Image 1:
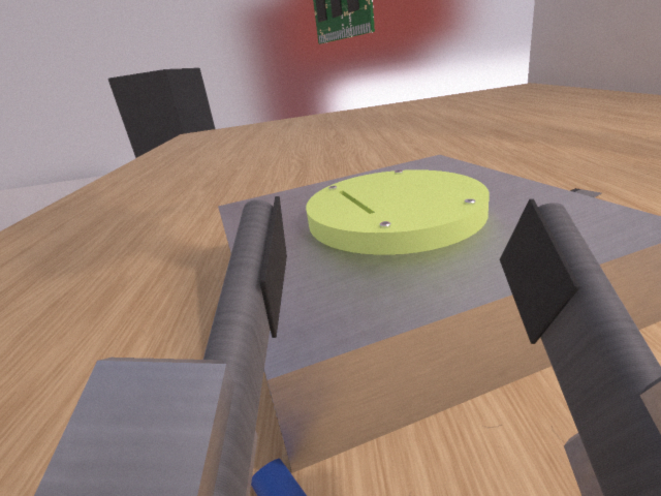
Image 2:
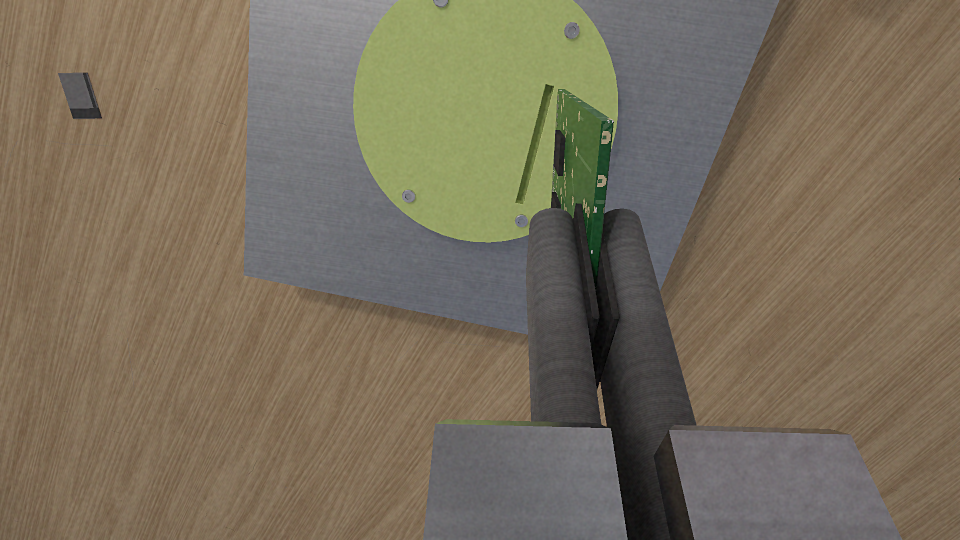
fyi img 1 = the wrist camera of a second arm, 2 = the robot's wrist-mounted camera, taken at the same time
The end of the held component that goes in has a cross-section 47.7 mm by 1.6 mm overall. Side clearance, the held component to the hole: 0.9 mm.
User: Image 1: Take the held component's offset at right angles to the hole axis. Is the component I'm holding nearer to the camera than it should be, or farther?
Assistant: It's nearer than it should be.
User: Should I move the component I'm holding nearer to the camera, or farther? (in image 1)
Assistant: I should move it farther.
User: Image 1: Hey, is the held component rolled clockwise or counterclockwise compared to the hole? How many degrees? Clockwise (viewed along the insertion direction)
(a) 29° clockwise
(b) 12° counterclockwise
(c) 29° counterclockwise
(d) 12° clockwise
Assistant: b
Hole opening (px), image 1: (354, 200)
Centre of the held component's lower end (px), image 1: (343, 38)
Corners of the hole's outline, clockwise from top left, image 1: (337, 191), (342, 190), (375, 212), (369, 213)
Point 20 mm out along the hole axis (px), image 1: (351, 168)
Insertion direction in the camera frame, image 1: [0.14, 0.89, 0.44]
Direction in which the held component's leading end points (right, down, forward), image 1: [0.14, 0.89, 0.44]
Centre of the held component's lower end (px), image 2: (554, 189)
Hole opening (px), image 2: (534, 147)
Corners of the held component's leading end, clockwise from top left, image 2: (557, 90), (564, 90), (552, 274), (546, 274)
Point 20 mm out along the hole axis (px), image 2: (537, 157)
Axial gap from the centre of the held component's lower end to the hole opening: 87.2 mm
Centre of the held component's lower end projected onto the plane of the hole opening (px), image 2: (534, 134)
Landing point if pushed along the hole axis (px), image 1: (360, 202)
